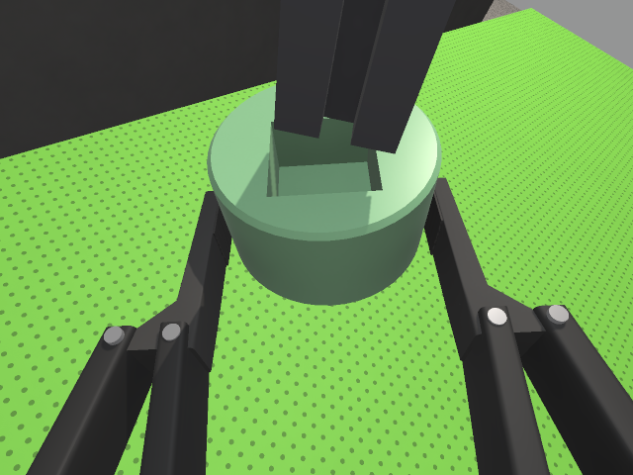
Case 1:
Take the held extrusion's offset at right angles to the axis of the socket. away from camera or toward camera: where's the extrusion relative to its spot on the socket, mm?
away from camera, 1.9 mm
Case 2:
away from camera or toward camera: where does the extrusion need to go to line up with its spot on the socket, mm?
toward camera, 1.9 mm
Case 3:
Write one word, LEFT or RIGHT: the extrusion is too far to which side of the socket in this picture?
RIGHT
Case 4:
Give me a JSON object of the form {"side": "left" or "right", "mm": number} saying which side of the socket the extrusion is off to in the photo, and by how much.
{"side": "right", "mm": 5.7}
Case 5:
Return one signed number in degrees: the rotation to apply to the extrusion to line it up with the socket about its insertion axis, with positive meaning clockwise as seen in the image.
-10
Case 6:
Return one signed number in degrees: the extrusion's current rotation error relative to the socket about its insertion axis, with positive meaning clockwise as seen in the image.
10
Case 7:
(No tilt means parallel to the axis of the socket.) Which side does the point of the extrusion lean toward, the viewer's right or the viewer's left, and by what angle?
The viewer's left, 11°
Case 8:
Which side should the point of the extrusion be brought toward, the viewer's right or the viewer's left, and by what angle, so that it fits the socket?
The viewer's right, 11°
